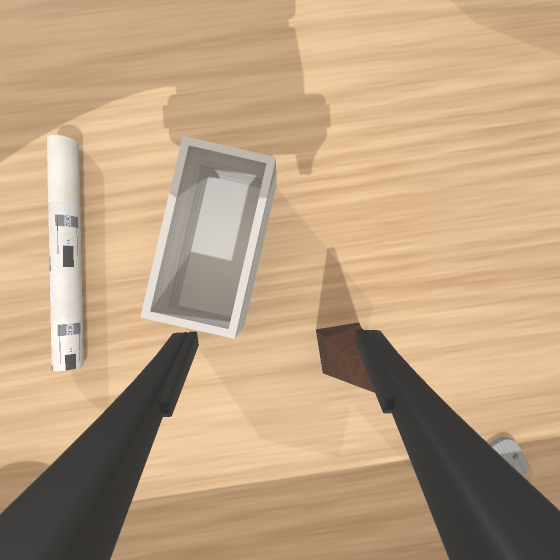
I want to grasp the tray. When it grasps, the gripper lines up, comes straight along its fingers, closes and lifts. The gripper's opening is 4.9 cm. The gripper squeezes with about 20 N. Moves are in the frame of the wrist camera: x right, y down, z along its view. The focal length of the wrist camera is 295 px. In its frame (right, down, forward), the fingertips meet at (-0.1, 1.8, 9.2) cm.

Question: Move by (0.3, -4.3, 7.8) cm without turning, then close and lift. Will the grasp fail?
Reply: No.

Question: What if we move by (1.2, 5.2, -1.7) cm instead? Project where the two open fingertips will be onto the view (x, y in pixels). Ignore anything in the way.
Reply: (228, 557) and (421, 553)

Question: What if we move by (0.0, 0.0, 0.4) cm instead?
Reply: (201, 335) and (352, 333)

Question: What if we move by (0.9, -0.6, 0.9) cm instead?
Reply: (230, 314) and (374, 312)
